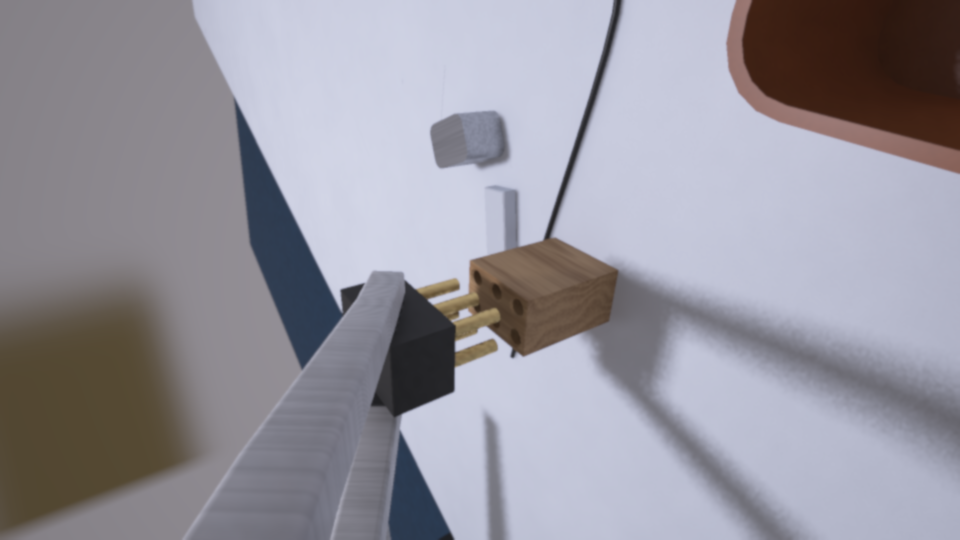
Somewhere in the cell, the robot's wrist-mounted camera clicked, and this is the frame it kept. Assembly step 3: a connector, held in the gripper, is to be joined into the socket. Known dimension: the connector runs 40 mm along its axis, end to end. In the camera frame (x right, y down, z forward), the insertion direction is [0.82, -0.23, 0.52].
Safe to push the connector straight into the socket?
Yes. It's lined up and straight, so guide it straight in.
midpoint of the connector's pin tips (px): (474, 313)
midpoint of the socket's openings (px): (494, 306)
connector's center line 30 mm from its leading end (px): (396, 339)
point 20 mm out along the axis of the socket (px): (446, 323)
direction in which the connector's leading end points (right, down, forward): [0.82, -0.23, 0.52]
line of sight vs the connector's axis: 61 deg
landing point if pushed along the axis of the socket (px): (494, 306)
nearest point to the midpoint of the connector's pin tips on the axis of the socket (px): (474, 313)
